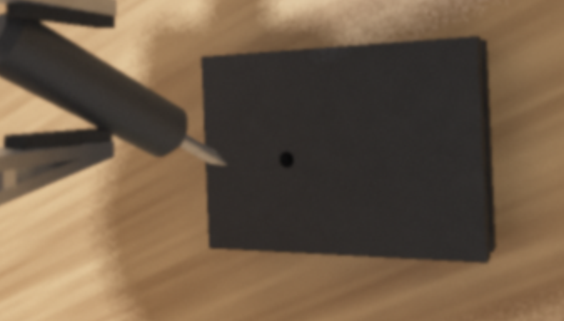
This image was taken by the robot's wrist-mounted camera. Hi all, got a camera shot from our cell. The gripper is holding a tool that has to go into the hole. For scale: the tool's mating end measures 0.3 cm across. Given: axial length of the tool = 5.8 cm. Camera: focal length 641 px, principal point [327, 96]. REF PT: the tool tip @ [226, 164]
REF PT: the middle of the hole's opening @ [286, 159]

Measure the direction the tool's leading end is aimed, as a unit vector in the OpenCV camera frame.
[0.55, 0.44, 0.71]

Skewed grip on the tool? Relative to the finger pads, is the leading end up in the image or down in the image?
Down

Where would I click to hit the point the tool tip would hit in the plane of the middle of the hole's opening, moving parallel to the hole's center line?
[276, 154]

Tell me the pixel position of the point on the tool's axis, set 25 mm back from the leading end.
[142, 118]

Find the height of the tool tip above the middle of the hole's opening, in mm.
26.0

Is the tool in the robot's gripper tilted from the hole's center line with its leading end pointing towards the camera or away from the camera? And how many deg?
9° towards

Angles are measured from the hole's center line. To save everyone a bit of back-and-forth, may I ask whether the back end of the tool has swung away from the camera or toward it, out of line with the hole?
Away

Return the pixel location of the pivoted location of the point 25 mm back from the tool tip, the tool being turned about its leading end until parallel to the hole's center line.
[158, 179]

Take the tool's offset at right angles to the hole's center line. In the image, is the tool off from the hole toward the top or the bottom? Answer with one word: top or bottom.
top

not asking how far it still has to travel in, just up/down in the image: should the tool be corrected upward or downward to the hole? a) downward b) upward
a

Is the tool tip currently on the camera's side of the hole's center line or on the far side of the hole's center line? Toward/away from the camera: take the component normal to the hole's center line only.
Far side

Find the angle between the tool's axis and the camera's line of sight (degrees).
49

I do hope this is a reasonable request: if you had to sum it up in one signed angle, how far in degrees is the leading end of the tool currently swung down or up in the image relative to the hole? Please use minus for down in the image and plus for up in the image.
-30°

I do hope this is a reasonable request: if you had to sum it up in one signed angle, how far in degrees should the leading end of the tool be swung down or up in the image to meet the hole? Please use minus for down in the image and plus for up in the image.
+30°

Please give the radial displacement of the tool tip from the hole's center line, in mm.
3.1
